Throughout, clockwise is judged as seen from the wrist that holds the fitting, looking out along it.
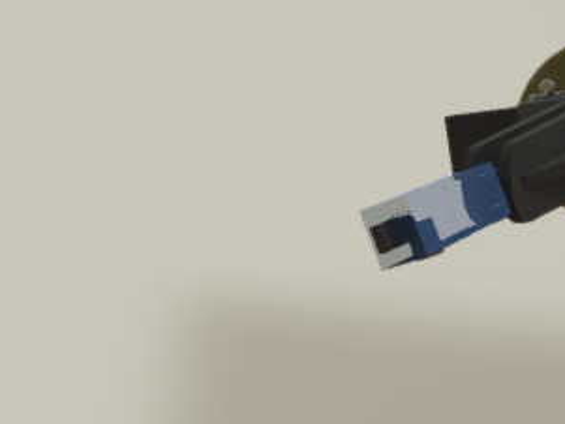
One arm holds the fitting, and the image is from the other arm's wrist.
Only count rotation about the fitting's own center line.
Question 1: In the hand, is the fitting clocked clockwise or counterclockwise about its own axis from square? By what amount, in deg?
clockwise, 14.0°
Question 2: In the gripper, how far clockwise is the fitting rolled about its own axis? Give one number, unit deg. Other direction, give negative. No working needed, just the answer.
14.0
